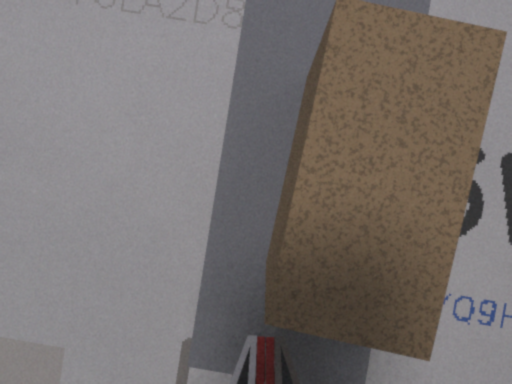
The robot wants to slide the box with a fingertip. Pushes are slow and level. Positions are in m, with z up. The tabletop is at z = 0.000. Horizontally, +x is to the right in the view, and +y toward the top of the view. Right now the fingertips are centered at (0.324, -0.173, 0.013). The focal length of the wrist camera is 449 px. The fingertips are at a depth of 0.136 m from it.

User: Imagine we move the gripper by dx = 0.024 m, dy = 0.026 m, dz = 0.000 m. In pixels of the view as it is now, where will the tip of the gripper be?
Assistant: (346, 268)

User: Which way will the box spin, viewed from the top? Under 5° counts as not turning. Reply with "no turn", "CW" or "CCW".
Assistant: CCW

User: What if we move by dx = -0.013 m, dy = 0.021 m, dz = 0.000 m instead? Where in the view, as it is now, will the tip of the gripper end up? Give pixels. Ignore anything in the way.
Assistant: (221, 283)

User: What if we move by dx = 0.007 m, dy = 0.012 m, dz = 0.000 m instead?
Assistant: (289, 313)

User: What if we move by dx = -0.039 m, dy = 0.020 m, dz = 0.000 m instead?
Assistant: (137, 286)
